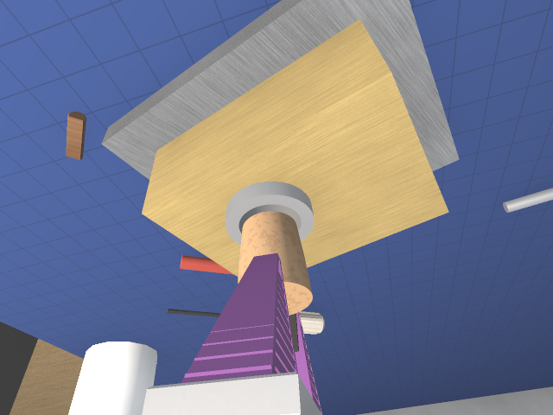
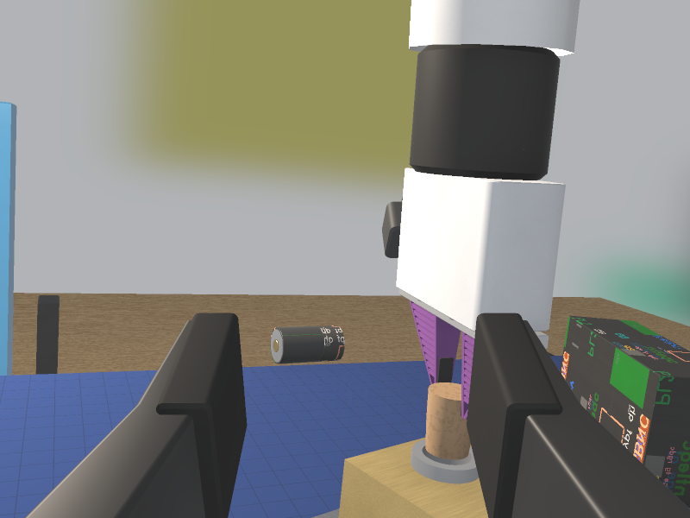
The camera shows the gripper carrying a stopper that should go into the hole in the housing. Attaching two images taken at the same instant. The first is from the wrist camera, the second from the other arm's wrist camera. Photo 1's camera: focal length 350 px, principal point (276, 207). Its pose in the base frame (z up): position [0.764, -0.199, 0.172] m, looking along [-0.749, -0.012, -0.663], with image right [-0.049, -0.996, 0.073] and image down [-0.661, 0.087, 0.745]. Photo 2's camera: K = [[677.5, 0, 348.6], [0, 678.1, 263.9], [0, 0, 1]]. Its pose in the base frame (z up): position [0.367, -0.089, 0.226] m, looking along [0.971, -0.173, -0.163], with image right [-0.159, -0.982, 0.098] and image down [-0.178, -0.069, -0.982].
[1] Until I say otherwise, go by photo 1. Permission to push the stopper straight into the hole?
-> Yes. It's lined up and straight, so push it straight in.
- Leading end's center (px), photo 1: (269, 229)
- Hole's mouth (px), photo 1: (270, 225)
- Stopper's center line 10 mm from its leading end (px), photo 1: (271, 250)
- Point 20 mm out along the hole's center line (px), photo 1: (273, 270)
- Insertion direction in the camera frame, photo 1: [-0.07, -0.75, 0.66]
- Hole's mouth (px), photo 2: (447, 453)
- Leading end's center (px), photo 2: (446, 450)
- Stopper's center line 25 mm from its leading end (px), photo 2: (453, 400)
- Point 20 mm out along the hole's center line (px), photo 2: (452, 414)
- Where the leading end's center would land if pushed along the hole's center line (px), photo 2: (446, 453)
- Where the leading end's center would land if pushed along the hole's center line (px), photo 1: (269, 225)
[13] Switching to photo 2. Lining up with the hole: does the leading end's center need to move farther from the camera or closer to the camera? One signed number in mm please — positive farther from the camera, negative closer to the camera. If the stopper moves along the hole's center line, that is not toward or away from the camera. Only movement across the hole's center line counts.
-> 0.2
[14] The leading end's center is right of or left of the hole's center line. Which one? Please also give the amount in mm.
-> Left, 0.3 mm
